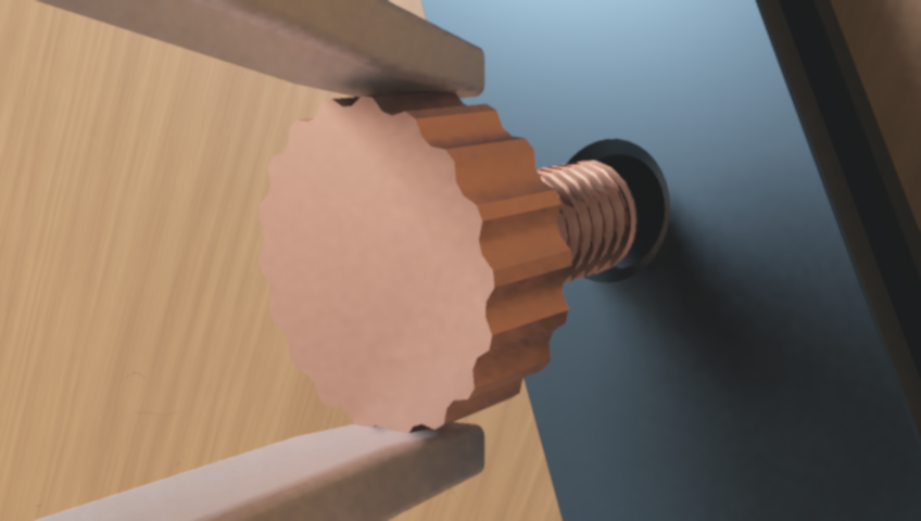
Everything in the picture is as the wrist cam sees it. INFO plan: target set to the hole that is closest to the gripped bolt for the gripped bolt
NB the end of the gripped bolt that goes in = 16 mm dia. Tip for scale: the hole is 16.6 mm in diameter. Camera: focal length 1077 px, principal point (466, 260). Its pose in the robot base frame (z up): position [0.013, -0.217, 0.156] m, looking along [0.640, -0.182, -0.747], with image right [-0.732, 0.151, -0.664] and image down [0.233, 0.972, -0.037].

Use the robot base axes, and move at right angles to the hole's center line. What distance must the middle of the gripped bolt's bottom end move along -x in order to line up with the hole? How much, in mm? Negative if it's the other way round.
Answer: 0
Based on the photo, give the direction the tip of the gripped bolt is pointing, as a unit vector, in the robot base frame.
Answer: [-0.08, -0.19, -0.98]
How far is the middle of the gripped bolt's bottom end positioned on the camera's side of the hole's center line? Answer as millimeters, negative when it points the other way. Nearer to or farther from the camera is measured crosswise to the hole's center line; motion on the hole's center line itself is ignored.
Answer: 0
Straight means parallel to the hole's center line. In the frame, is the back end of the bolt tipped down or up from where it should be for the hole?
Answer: down
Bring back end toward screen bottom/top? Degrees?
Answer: Toward screen top, 12°
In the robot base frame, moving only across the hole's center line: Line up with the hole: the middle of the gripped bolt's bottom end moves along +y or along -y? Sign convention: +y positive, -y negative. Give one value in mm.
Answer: -1
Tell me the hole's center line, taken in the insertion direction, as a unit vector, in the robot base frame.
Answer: [0.00, 0.00, -1.00]
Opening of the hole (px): (607, 210)
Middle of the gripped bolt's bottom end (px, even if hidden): (592, 216)
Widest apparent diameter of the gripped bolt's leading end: 103 px
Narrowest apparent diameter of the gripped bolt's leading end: 83 px
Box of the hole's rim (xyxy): [560, 152, 657, 268]
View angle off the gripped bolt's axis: 37°
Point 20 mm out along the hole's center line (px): (518, 199)
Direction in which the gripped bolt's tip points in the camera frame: [0.68, -0.17, 0.72]
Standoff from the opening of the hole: 4 mm
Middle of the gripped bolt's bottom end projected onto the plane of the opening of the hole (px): (608, 217)
